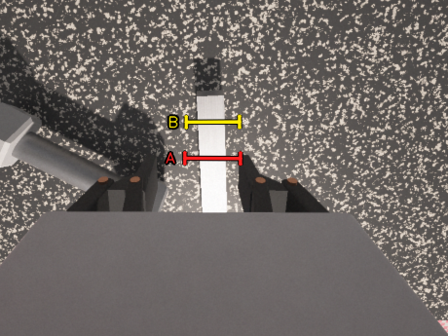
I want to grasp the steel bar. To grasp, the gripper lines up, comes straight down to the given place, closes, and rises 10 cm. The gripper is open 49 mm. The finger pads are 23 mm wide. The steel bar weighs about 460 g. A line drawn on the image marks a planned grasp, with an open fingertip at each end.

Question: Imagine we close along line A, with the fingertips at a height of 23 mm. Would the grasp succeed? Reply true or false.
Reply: false
